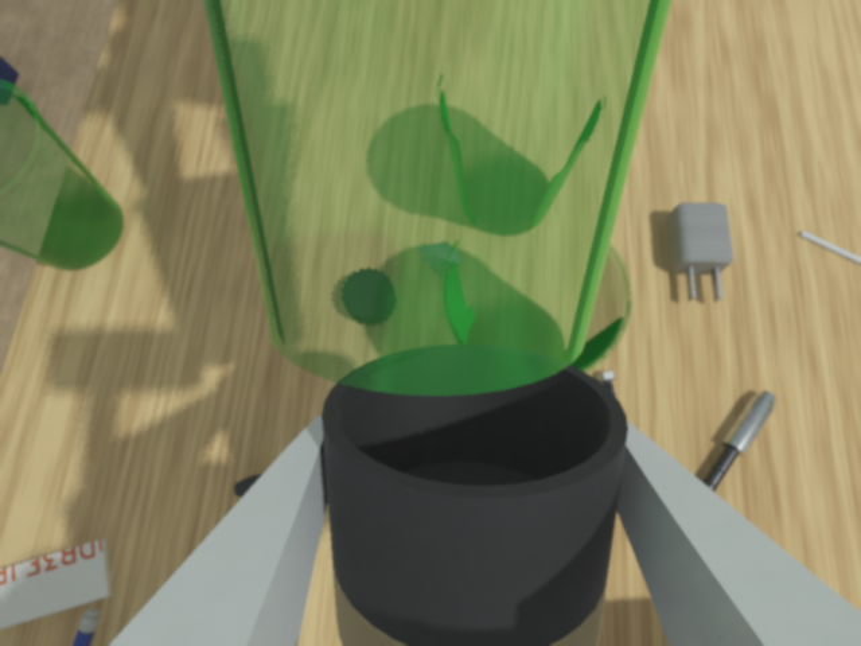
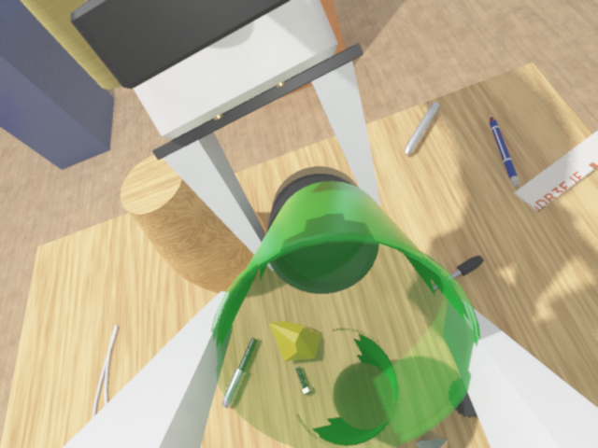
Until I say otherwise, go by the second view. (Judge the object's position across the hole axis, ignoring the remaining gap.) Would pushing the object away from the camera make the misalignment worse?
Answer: No

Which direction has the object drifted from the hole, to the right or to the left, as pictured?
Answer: It has drifted to the right.

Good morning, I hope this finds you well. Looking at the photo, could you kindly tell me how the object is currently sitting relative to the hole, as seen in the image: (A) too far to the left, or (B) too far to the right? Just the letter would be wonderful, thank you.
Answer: B

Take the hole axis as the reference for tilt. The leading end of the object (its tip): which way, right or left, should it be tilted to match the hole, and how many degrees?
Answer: Left, 2°

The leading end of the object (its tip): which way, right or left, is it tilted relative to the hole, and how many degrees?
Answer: Right, 2°
